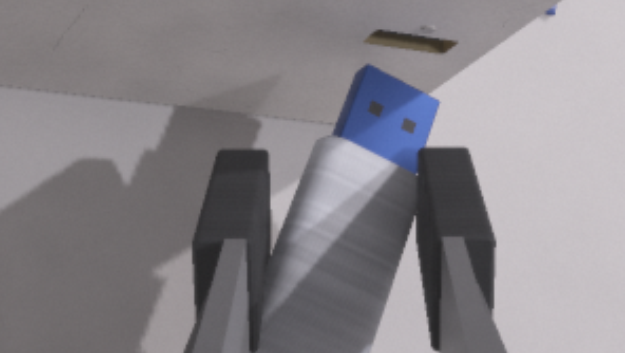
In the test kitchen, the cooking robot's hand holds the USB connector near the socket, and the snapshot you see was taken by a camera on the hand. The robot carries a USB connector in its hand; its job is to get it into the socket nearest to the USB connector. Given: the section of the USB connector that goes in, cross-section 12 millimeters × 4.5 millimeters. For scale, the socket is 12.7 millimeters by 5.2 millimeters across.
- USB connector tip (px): (398, 86)
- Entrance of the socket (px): (410, 42)
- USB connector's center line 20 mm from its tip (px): (351, 215)
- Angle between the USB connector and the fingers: 48°
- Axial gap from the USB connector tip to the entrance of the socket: 5.0 mm
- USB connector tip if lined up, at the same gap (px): (412, 76)
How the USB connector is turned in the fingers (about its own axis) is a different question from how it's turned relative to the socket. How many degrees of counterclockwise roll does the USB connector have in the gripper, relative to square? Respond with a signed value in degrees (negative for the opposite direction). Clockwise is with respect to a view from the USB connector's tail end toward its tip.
-24
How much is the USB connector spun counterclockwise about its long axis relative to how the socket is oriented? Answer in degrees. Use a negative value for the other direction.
-1
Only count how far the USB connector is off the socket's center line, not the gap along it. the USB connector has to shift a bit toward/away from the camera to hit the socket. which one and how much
toward, 3.8 mm
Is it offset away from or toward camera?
Away
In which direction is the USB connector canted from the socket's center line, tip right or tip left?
Right
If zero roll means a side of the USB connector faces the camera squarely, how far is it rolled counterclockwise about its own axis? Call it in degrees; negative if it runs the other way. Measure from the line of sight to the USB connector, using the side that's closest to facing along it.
-18
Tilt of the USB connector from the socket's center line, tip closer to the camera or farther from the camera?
Farther
